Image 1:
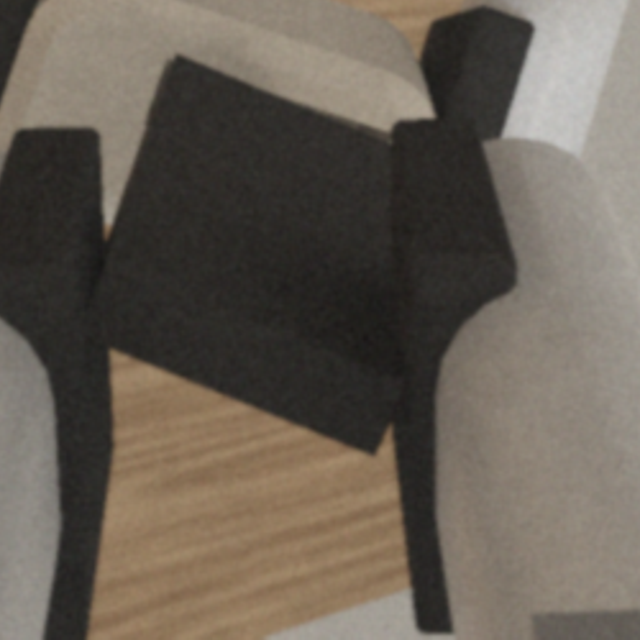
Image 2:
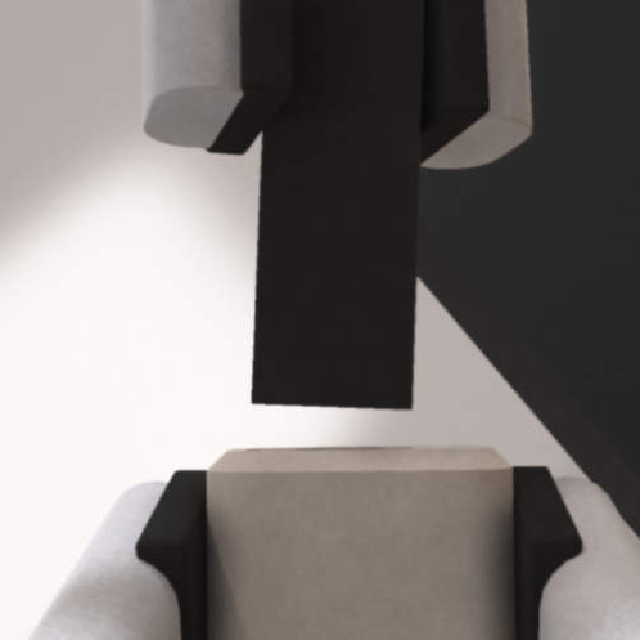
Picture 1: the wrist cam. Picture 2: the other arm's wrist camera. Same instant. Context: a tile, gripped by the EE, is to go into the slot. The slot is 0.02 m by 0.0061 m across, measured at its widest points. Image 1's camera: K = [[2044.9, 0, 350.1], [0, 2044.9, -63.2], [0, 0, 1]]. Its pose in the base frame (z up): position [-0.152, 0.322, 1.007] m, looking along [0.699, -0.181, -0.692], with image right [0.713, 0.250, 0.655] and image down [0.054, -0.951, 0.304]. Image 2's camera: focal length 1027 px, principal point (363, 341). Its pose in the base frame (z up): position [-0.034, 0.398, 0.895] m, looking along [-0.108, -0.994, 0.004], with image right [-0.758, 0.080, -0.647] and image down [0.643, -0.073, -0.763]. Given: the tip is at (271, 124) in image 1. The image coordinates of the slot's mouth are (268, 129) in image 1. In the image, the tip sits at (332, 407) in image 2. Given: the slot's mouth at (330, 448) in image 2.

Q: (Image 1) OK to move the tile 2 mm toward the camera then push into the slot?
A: Not yet. That move goes the wrong way. Tilt the tile's tail end 2.4 degrees right, pivoting on its tip. Turn it 3.9 degrees counterclockwise, as seen from its tail end. Shift the tile 2 mm away from the camera. Then push it straight in.
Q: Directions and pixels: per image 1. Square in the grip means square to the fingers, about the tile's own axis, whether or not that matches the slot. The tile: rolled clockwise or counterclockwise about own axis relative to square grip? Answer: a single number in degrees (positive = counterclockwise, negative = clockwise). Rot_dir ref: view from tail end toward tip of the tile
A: -24.5
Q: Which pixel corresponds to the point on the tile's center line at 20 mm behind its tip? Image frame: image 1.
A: (262, 200)
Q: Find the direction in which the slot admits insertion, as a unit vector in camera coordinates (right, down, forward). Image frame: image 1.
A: [-0.05, -0.20, 0.98]
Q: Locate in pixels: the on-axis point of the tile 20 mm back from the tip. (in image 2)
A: (338, 241)
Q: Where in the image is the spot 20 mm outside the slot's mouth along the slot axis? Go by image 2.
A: (329, 283)
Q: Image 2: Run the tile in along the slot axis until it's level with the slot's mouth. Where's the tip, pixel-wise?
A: (332, 449)
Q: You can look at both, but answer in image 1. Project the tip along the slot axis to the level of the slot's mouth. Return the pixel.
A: (271, 107)
